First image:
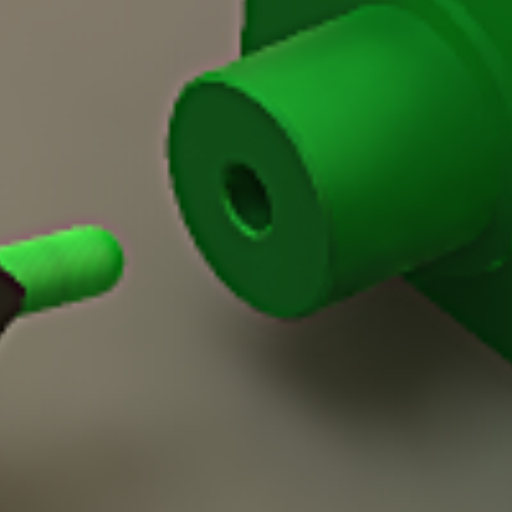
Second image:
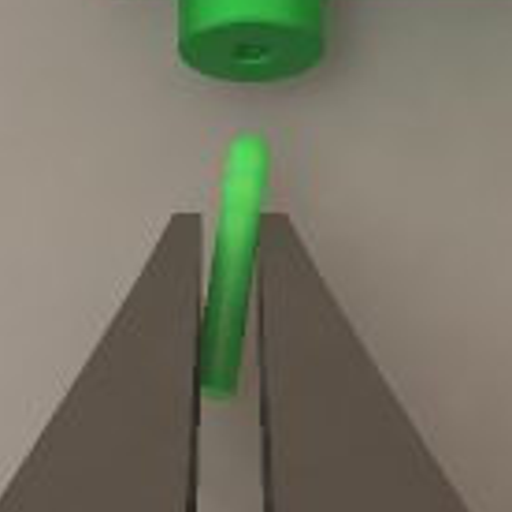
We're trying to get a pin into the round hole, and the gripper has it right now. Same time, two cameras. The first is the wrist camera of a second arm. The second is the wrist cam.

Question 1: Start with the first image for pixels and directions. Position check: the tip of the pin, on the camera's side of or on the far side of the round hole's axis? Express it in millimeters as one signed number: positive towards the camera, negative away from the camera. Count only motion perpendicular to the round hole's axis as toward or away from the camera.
0
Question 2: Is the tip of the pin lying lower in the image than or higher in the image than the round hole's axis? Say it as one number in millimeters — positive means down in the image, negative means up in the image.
0
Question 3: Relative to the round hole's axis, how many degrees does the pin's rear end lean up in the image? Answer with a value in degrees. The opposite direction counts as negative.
+8
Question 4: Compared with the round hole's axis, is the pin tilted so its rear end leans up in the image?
yes
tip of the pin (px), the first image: [119, 253]
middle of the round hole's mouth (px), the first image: [245, 199]
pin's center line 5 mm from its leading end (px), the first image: [45, 273]
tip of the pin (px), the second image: [252, 137]
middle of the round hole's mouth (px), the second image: [251, 53]
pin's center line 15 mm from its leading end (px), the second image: [231, 273]
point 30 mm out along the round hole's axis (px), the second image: [253, 331]
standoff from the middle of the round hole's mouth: 10 mm
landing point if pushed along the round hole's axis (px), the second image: [251, 53]
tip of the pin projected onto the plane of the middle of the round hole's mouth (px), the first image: [245, 198]
